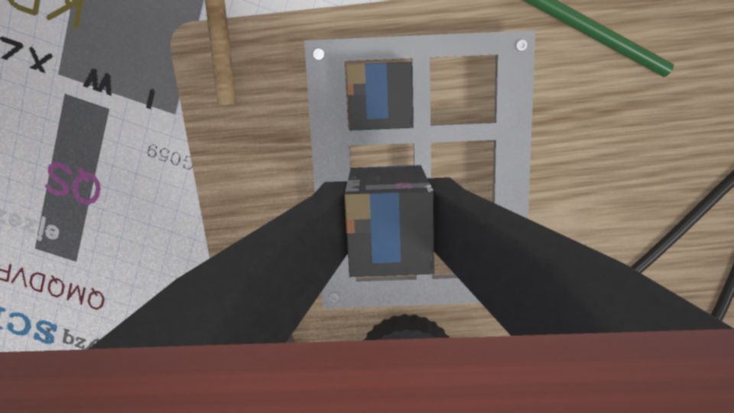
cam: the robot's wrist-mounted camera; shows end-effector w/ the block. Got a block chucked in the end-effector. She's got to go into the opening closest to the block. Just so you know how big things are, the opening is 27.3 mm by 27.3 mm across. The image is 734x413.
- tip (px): [386, 200]
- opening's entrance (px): [382, 176]
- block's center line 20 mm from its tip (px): [388, 215]
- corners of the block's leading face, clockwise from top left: [350, 167], [420, 164], [422, 231], [354, 234]
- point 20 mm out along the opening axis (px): [383, 186]
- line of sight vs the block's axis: 15°
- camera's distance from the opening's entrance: 22.4 cm
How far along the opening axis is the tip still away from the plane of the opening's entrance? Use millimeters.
Hard to tell when looking along the axis: roughly 28 to 52 mm. A side view would settle it.
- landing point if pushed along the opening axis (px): [384, 177]
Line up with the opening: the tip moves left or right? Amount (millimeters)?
0.9 mm left
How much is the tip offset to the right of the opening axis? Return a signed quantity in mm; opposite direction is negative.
+0.9
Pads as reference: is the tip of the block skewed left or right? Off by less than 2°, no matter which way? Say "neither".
neither
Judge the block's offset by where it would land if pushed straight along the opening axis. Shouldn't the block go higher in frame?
Yes
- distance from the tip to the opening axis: 1.1 mm
